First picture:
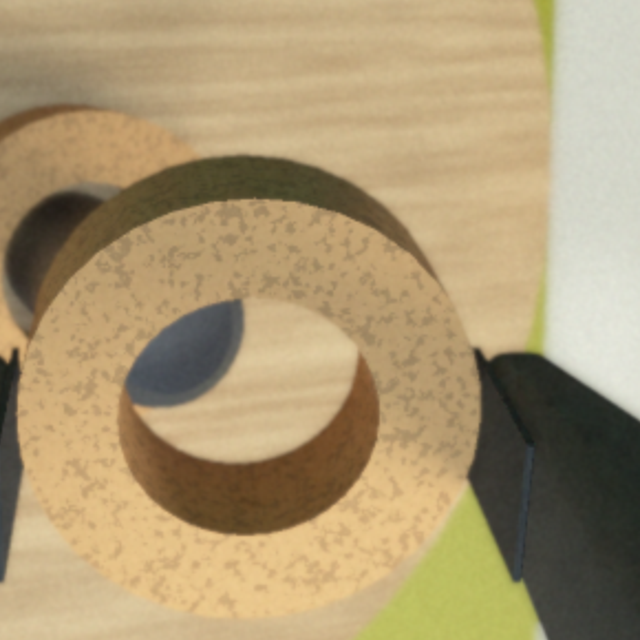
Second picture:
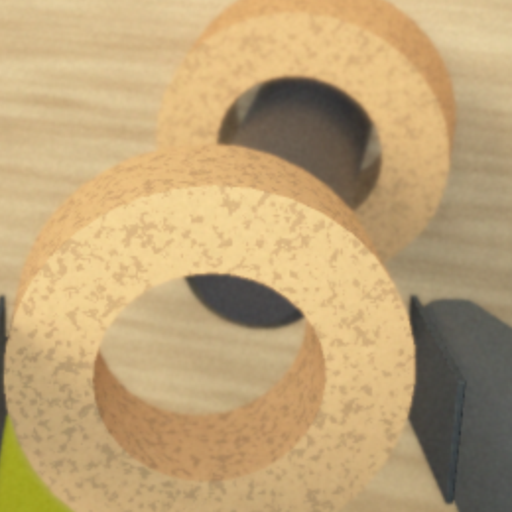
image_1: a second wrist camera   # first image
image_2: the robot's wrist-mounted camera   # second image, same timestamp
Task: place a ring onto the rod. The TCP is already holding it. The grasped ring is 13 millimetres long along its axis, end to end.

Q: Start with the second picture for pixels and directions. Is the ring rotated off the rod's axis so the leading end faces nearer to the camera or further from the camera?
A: Further
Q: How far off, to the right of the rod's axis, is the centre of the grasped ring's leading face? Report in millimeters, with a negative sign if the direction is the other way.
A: -3
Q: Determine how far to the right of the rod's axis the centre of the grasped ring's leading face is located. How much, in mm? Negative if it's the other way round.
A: -3
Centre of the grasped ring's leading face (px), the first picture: (238, 355)
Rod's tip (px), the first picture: (172, 331)
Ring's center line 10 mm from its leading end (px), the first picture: (246, 405)
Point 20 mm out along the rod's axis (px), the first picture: (248, 387)
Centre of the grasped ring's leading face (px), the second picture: (200, 321)
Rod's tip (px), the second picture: (249, 276)
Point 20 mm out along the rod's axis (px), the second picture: (205, 387)
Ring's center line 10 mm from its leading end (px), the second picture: (207, 366)
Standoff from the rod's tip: 10 mm
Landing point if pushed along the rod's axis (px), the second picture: (222, 270)
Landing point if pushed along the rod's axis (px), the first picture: (201, 330)
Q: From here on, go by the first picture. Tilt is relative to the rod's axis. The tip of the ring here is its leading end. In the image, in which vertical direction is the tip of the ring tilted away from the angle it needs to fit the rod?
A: Up
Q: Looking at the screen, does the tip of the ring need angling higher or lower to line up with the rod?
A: Lower
